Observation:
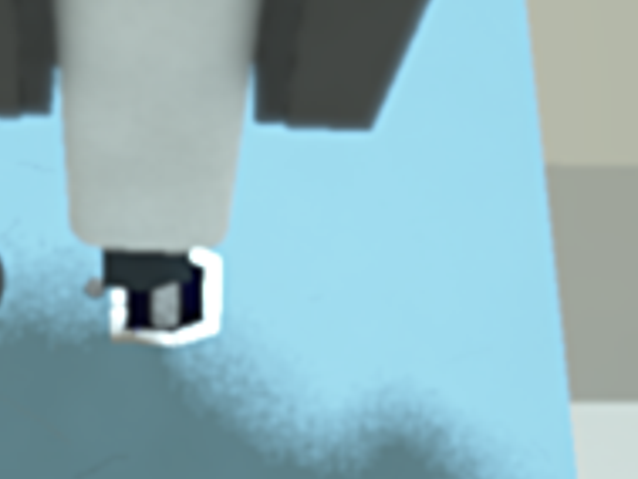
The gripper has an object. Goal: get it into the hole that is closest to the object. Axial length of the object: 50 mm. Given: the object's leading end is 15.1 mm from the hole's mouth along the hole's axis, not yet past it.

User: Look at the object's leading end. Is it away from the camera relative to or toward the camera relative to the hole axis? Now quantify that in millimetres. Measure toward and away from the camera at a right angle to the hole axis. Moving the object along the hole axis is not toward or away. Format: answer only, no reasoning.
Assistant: Toward, 3 mm
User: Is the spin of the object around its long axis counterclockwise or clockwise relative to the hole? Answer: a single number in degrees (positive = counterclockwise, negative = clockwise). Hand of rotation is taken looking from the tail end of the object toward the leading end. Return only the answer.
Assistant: 0
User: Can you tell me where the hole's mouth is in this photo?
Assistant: [165, 291]
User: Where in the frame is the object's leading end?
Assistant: [147, 248]
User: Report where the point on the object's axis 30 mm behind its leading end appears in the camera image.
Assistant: [154, 56]
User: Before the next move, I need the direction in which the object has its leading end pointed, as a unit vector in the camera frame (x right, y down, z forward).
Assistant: [0.07, 0.50, 0.86]
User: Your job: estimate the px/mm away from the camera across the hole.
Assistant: 9.8
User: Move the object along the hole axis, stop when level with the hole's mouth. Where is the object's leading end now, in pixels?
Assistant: [144, 317]
